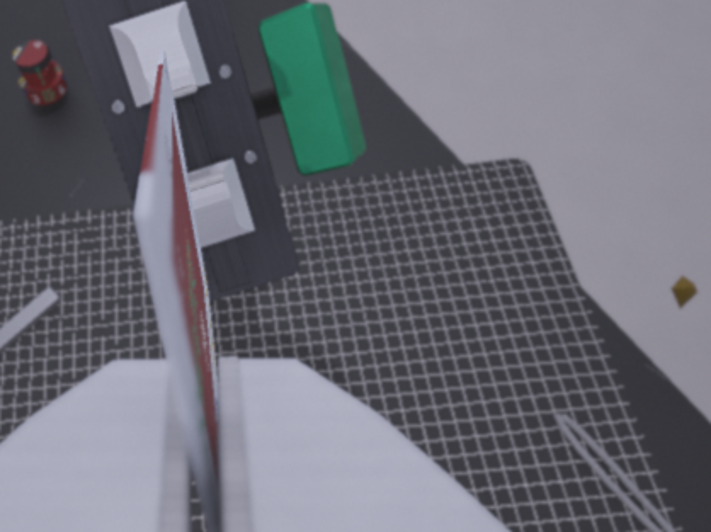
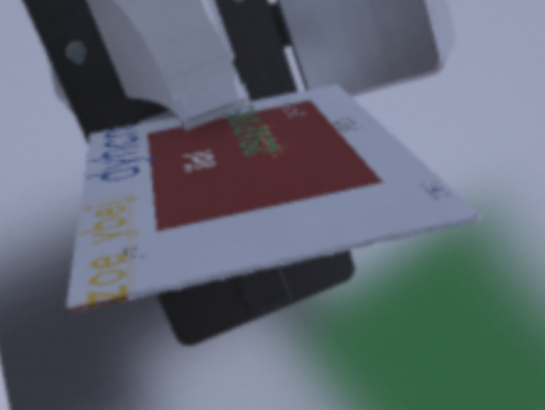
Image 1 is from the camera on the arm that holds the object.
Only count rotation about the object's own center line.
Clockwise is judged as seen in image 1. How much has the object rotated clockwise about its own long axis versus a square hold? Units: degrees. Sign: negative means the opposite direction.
-8.7
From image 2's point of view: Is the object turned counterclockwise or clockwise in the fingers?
clockwise
